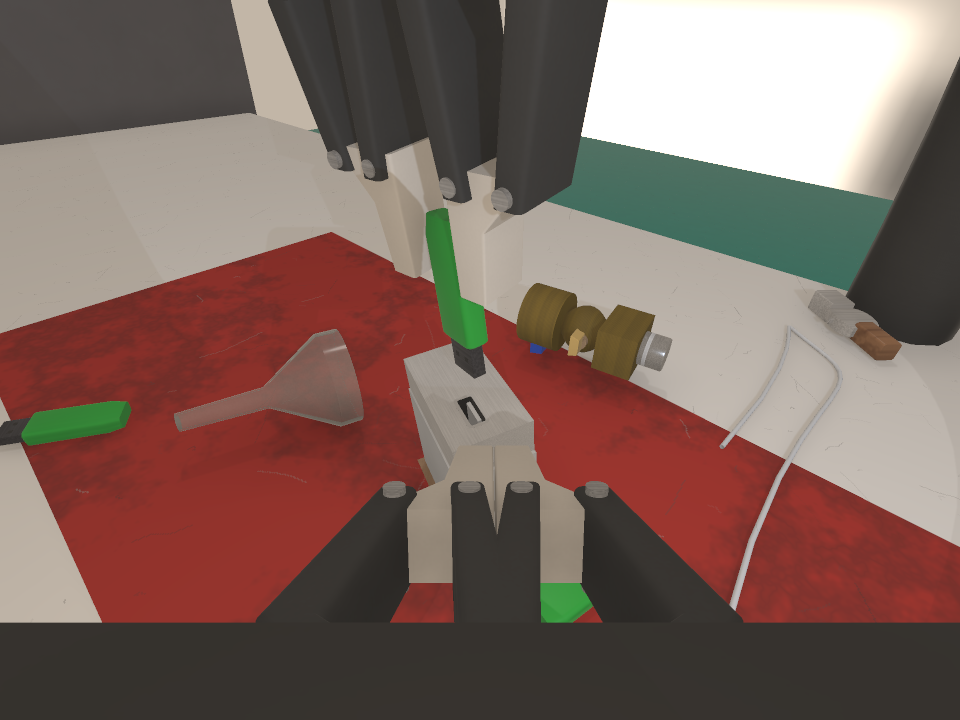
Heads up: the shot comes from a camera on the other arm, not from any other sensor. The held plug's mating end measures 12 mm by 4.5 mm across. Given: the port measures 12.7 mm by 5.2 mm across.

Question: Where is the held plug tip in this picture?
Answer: x=470, y=368
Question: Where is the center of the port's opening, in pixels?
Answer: x=471, y=410
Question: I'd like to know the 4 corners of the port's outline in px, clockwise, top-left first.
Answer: x=456, y=401, x=470, y=396, x=486, y=420, x=471, y=426
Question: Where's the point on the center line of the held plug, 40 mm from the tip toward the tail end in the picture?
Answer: x=451, y=249
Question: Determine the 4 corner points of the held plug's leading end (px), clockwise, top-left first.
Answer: x=454, y=364, x=466, y=358, x=486, y=373, x=474, y=379
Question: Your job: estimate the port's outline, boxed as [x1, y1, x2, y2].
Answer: [456, 396, 486, 426]
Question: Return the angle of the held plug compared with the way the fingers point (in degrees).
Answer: 7 degrees
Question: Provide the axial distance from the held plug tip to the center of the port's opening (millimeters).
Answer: 12 mm
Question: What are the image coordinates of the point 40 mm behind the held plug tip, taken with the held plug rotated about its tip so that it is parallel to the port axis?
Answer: x=457, y=256
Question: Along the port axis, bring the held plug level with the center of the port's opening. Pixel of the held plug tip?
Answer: x=473, y=396
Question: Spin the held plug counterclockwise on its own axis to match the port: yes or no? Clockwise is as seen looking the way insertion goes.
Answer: No
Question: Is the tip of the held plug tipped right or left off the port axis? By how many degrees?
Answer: Right, 2 degrees
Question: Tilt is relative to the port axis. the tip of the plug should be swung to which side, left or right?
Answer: left
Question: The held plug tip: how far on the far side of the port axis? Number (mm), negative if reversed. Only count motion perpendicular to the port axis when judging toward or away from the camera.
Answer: +6
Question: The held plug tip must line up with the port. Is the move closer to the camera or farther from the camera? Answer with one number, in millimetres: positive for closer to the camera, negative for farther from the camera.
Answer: +6
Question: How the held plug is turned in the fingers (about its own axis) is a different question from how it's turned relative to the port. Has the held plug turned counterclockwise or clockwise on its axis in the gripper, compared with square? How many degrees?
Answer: Clockwise, 15 degrees
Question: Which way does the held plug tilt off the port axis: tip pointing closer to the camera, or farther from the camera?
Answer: Closer
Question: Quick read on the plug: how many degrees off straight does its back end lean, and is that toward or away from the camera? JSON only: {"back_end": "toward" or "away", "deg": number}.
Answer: {"back_end": "away", "deg": 7}
